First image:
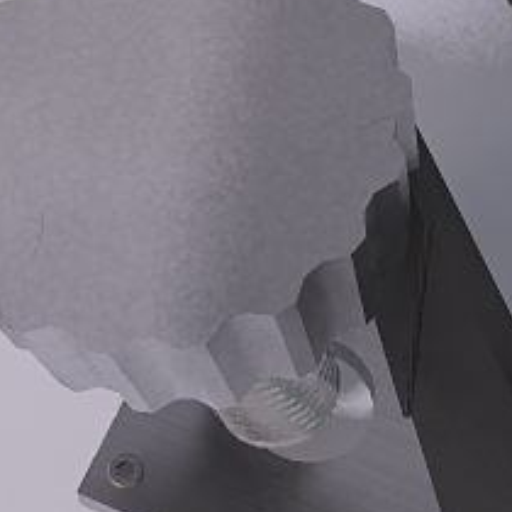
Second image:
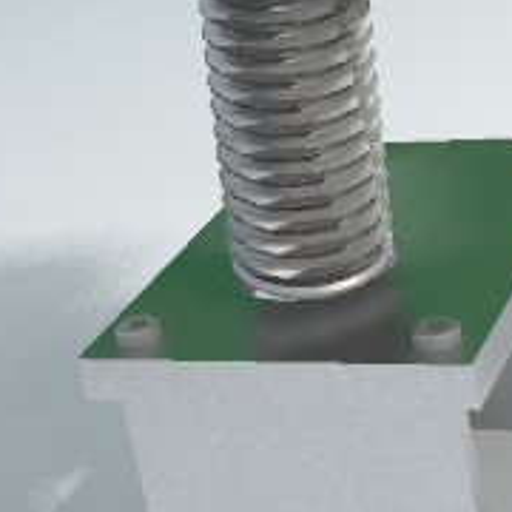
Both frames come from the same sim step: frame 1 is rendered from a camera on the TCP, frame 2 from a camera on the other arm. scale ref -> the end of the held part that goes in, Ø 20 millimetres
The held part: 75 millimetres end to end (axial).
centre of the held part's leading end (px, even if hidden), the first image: (275, 386)
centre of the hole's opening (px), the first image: (306, 395)
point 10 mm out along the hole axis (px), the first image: (309, 366)
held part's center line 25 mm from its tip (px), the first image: (246, 322)
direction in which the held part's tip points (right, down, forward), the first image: [0.23, 0.48, 0.85]
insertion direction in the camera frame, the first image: [0.06, 0.57, 0.82]
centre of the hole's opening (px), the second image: (317, 260)
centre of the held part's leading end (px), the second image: (312, 255)
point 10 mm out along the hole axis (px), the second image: (301, 184)
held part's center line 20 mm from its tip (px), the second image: (295, 108)
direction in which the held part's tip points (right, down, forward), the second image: [0.11, 0.92, 0.36]
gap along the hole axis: 2.8 mm
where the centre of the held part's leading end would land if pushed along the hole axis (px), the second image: (316, 276)
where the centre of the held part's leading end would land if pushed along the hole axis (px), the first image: (274, 394)

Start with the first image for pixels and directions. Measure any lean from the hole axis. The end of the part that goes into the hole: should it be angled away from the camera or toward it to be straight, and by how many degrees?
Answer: Toward the camera, 6°

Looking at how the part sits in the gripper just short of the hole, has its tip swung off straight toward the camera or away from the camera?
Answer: Its tip has swung 6° away from the camera.

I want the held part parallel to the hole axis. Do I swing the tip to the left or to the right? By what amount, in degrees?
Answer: left, 9 deg

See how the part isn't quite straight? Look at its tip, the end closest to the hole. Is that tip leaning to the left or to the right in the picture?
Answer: Right

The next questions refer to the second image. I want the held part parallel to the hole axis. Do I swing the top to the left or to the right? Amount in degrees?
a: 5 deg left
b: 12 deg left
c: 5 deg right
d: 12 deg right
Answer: a
